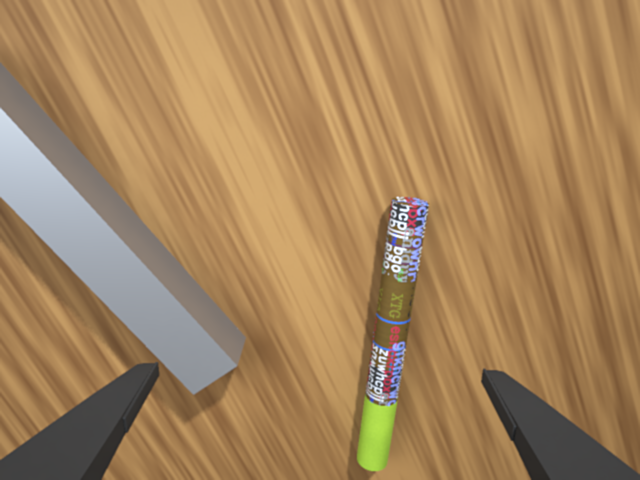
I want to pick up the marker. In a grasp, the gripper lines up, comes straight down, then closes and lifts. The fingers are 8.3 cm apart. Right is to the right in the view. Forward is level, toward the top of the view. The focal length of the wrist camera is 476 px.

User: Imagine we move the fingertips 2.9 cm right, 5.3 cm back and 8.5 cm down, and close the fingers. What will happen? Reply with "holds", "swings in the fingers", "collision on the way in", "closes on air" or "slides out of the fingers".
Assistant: closes on air

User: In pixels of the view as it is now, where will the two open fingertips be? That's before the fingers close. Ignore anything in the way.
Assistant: (296, 359) and (476, 363)

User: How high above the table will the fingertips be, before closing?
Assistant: 1.8 cm

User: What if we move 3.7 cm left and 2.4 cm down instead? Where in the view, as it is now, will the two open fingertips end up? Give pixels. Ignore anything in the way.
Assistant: (63, 322) and (335, 328)

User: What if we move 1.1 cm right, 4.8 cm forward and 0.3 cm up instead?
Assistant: (182, 188) and (562, 195)

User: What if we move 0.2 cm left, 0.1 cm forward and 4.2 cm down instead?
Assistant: (193, 296) and (437, 300)

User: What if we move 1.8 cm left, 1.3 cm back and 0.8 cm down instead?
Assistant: (110, 391) and (404, 397)
